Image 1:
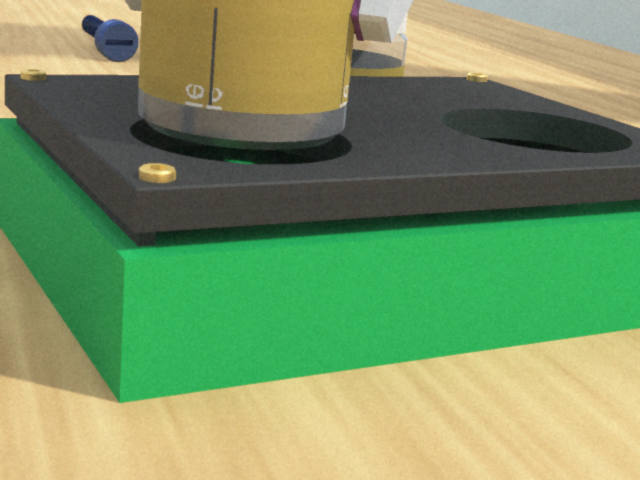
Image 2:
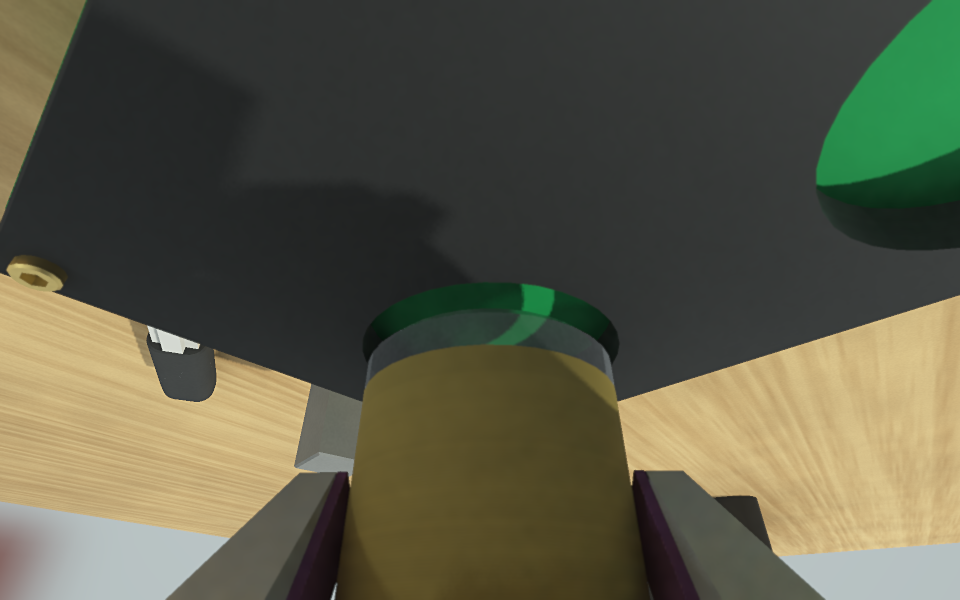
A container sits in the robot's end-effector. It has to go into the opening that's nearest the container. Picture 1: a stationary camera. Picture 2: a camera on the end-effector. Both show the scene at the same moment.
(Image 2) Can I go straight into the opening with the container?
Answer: Yes. It's lined up and straight, so slide it straight in.
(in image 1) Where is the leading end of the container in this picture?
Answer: [241, 126]
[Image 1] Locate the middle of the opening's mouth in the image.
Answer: [242, 135]
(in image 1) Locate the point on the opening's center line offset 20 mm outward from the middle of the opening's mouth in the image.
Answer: [249, 35]
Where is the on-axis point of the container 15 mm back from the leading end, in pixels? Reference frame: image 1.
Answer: [246, 51]
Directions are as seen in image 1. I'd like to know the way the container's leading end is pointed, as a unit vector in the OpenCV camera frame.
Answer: [-0.09, 0.95, 0.31]
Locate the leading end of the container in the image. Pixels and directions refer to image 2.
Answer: [489, 367]
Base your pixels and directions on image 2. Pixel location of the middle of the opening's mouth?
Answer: [490, 357]
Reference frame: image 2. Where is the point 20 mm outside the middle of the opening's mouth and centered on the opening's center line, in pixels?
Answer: [491, 473]
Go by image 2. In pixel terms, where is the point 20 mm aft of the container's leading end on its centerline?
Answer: [490, 486]
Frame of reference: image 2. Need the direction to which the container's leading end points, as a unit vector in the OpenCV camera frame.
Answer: [0.00, -0.82, 0.57]
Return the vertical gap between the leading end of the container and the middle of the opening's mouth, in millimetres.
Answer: 2
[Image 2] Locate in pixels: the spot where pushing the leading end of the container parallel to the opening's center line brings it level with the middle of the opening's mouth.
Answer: [488, 358]
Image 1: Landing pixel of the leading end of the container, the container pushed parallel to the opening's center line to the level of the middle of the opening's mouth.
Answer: [240, 135]
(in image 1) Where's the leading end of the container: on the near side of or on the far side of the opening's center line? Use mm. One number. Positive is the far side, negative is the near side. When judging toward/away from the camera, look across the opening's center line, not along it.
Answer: 0
